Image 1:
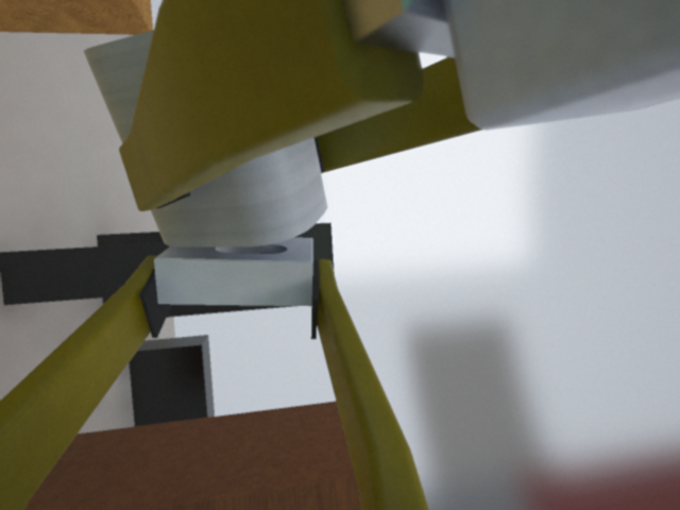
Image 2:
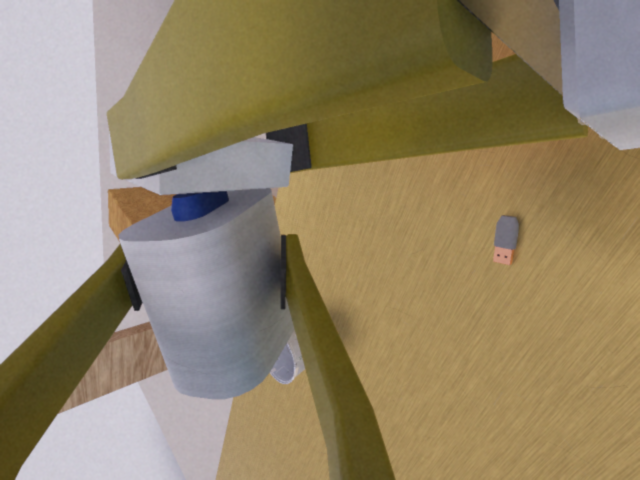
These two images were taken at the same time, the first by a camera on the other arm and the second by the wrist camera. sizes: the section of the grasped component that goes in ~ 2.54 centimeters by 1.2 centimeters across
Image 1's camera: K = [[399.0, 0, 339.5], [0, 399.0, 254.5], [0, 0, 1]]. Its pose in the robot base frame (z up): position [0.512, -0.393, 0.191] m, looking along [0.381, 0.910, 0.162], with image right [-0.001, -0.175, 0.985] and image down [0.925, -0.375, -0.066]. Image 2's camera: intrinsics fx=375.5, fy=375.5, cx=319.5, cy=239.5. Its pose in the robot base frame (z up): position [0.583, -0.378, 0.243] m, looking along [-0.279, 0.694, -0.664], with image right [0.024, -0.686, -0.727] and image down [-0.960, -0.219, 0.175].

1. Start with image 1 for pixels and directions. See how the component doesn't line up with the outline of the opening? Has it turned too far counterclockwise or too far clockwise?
clockwise

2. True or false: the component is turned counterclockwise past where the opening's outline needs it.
False

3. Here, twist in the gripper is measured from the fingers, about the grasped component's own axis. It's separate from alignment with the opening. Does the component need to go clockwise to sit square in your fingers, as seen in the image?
Yes

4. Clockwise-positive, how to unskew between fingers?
+22°

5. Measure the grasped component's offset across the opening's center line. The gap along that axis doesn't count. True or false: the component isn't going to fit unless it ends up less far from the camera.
True

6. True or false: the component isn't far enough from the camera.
False

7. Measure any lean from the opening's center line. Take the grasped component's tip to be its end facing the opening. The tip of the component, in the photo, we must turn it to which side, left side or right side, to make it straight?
left

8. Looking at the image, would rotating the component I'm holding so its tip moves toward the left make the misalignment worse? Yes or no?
No

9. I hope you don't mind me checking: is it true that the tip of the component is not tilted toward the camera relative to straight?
Yes
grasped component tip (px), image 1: (251, 239)
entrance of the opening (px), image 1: (251, 248)
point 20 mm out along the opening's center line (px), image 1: (250, 192)
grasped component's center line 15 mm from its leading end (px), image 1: (239, 201)
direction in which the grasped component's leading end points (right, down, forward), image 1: [0.18, 0.88, 0.45]
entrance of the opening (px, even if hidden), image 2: (200, 182)
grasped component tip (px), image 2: (197, 189)
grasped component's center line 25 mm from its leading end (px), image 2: (215, 253)
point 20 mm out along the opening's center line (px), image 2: (198, 237)
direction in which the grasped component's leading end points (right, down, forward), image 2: [-0.15, -0.92, -0.37]
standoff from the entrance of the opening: 2.7 mm
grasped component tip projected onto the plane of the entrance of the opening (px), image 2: (197, 181)
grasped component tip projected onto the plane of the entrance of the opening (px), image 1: (251, 246)

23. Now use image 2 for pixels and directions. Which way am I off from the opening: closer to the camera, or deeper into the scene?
Deeper into the scene.
